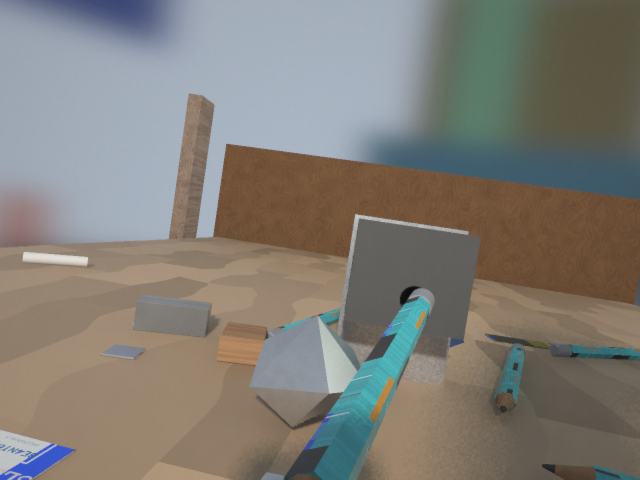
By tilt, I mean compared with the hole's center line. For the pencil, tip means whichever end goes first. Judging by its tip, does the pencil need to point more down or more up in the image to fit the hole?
down
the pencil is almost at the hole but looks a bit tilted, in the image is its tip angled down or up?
its tip is angled up.
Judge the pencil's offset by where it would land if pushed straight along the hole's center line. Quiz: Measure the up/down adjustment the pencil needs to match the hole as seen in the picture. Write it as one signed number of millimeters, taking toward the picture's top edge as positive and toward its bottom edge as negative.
-4 mm
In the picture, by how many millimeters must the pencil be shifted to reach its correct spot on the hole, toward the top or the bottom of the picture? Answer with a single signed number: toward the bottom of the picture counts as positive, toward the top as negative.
+4 mm
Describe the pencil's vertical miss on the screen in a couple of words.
Too far up
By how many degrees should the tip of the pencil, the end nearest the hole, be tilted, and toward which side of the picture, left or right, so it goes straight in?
16° to the left
